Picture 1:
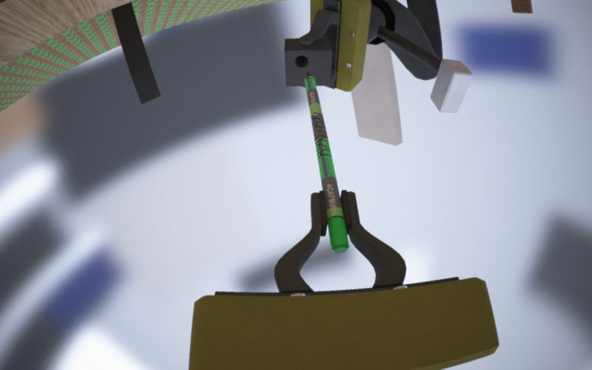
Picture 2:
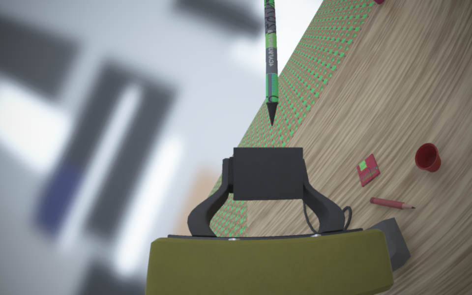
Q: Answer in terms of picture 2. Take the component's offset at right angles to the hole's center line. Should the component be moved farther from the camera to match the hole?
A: Yes

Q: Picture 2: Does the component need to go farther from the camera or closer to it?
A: Farther from the camera, by 4.5 mm.

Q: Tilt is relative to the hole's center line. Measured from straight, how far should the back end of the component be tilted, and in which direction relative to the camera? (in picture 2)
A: 2°, away from the camera

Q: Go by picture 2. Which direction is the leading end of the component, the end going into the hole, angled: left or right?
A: left

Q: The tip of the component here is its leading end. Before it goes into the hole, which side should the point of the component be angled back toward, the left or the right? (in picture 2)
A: It should be angled back toward the right.

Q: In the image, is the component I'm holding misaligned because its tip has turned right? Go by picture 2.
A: No

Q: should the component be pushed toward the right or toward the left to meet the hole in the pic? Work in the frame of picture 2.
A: toward the right

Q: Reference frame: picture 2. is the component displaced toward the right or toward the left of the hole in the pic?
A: toward the left

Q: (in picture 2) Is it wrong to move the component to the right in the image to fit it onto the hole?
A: No
